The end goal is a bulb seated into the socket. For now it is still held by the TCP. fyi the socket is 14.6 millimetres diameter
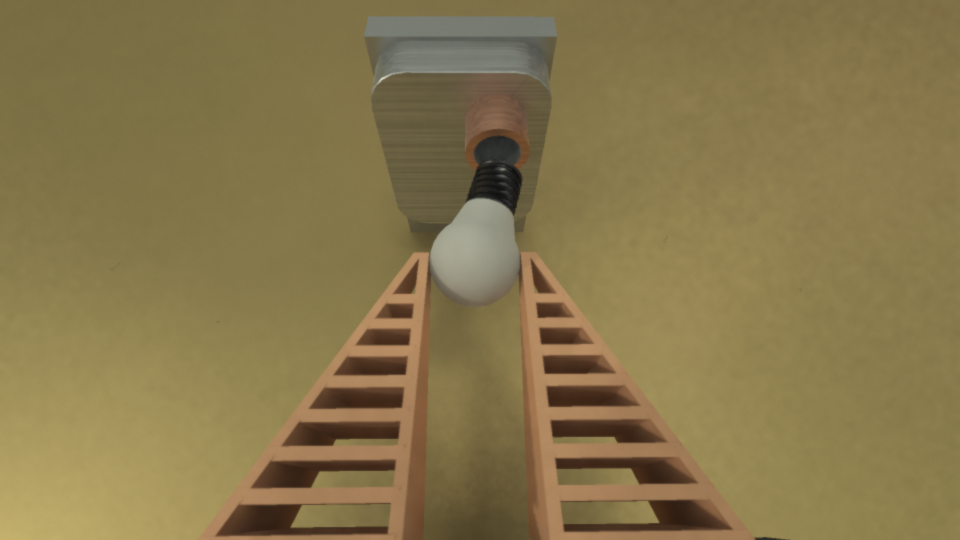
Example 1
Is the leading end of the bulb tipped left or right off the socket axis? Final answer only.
right
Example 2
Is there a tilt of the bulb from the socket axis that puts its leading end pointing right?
yes
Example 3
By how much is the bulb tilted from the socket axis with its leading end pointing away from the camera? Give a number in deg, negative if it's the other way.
-2
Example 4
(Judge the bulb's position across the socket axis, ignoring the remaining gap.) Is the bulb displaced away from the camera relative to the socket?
No
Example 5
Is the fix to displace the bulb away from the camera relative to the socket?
Yes
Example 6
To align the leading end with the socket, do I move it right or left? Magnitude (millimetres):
left, 0.4 mm
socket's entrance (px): (497, 154)
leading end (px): (499, 175)
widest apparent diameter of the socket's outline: 48 px
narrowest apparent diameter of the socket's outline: 35 px
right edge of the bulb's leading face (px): (522, 178)
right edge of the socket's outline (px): (521, 152)
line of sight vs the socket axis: 45 degrees
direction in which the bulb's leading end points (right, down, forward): [0.24, -0.87, 0.44]
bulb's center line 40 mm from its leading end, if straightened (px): (505, 302)
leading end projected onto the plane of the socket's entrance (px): (498, 145)
